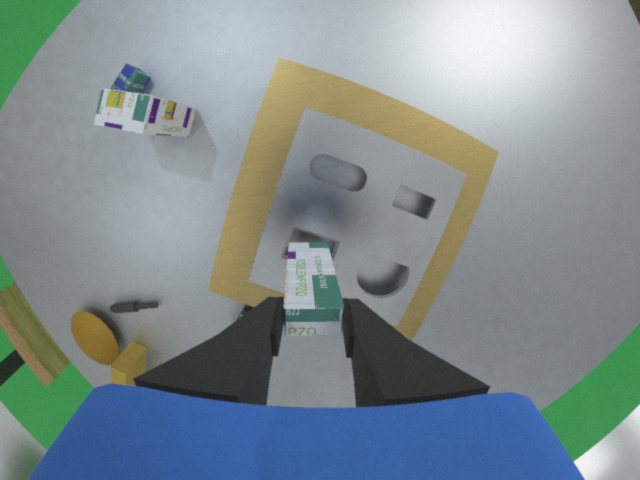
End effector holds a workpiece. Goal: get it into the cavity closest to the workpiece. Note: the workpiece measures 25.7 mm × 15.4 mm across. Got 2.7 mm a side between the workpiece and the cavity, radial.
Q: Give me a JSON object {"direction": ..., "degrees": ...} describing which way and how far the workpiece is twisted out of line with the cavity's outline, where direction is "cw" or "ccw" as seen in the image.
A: {"direction": "ccw", "degrees": 18}
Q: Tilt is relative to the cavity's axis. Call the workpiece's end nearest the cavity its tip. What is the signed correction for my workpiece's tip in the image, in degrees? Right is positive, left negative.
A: 3°
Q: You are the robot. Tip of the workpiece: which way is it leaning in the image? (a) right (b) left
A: b
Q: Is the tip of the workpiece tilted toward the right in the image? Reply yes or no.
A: no
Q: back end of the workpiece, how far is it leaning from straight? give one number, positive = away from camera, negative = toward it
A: +2°
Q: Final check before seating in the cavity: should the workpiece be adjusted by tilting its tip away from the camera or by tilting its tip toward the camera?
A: It should be adjusted by tilting its tip 2° away from the camera.
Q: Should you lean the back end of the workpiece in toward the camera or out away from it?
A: toward
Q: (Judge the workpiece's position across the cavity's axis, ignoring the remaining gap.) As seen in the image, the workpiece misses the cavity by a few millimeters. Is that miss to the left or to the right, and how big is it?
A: To the left, 1.4 mm
